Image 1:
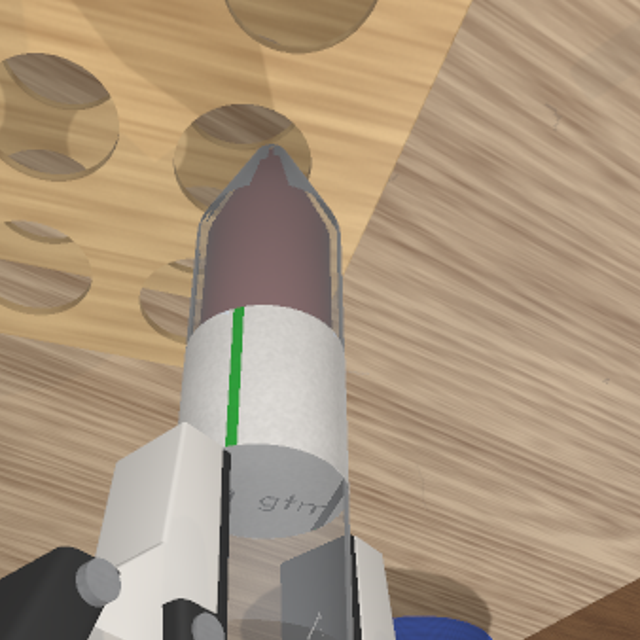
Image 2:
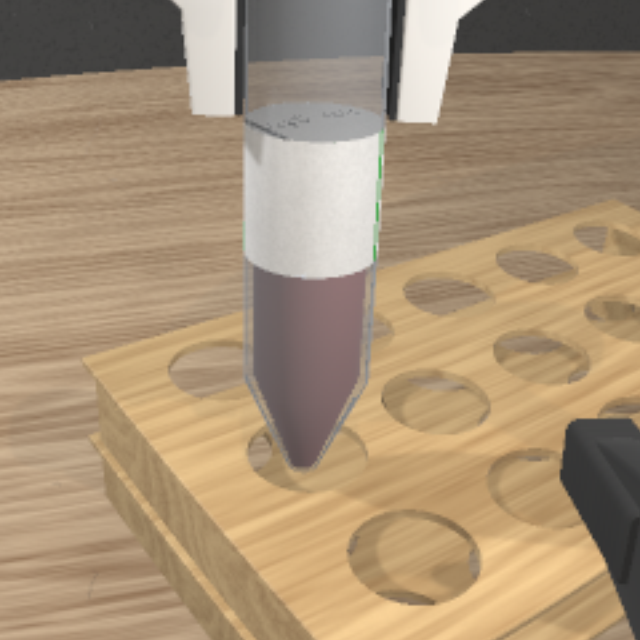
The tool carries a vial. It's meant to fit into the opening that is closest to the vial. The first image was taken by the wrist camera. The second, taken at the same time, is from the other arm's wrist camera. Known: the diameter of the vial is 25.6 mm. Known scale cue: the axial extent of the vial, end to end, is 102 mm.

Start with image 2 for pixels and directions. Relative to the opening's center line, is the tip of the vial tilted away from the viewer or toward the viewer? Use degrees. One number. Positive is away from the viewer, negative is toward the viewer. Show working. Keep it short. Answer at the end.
If it were straight, the vial would be seen about 50° from end-on
It's seen about 53° from end-on
Its rear end leans 53 - 50 = 3° away from the viewer, so its tip points toward the viewer
Final answer: -3

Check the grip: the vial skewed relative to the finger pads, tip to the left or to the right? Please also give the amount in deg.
1° right

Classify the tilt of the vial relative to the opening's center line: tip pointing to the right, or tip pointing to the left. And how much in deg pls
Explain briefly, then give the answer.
Tip at [302, 463]
50 mm back along its center line: [310, 253]
If it were straight, that would be at [315, 260]
The difference has a component of 5.8 px to the left
At about 5.26 px/mm, that's 5.8 / 5.26 = 1.1 mm
Its rear end leans asin(1.1 / 50) = 1° that way, so its tip points to the right
Final answer: 1° right

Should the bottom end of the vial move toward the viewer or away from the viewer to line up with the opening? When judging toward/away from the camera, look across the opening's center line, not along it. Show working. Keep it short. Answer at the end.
Image 2: tip at [302, 463], opening at [307, 452]
Image 1: tip at [271, 158], opening at [242, 166]
Let g be the gap along the axis, d the offset away from image 2's camera, and s the offset to the right in image 2
s ≈ -0.9 mm
In image 2 it looks -2.5 mm out along the axis: 0.77 g + 0.64 d = -2.5
In image 1 it looks 5.6 mm across the axis (right is positive): -0.78 d - 0.63 s = 5.6
Solving: g = 2.1 mm, d = -6.5 mm
Final answer: away

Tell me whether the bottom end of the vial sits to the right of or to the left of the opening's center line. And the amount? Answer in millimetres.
0.9 mm left

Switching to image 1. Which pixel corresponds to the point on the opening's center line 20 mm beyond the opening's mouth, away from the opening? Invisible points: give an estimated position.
[241, 232]

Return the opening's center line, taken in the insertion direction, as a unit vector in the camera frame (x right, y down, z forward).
[0.02, -0.79, 0.61]

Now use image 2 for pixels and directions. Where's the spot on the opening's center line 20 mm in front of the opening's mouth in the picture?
[312, 379]

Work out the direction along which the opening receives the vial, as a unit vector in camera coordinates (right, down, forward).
[-0.03, 0.88, 0.48]

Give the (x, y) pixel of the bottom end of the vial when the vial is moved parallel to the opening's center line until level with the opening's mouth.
[302, 470]

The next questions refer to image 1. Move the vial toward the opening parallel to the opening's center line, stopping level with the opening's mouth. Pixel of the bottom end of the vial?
[271, 152]
